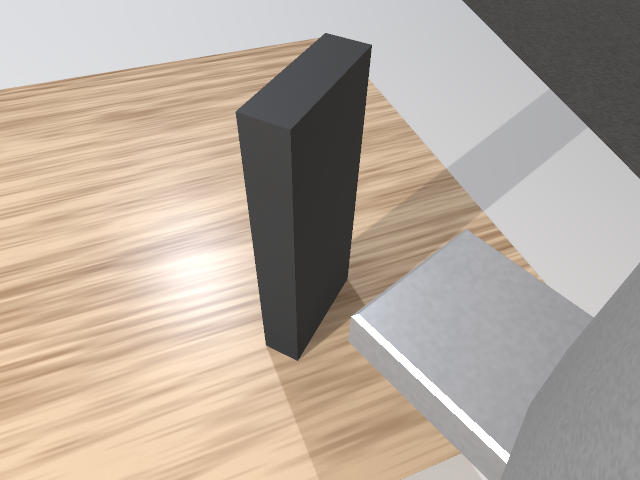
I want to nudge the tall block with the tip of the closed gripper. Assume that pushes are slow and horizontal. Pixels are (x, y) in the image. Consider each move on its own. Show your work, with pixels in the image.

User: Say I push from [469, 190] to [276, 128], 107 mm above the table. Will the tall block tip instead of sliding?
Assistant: Center of mass: [309, 222]
The push is 107 mm up, and the edge of the base is 9 mm past the center of mass.
Tipping takes table friction over about 0.1, and most tables have more.
Answer: Yes

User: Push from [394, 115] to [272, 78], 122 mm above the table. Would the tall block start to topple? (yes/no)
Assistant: Center of mass: [309, 222]
The push is 122 mm up, and the edge of the base is 9 mm past the center of mass.
Tipping takes table friction over about 0.1, and most tables have more.
Answer: yes
